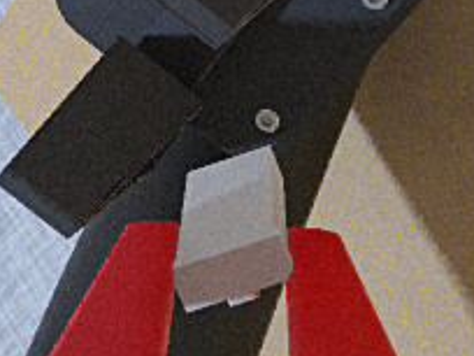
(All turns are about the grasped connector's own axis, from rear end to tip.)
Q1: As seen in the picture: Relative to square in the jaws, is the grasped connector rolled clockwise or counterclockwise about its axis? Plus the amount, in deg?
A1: Counterclockwise, 22.8 degrees
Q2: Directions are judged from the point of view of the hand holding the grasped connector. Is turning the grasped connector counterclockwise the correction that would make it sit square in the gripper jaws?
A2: No
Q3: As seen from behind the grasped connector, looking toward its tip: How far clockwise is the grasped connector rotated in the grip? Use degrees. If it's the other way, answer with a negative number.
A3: -22.8
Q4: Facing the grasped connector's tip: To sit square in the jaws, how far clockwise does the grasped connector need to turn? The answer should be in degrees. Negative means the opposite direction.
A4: -22.8
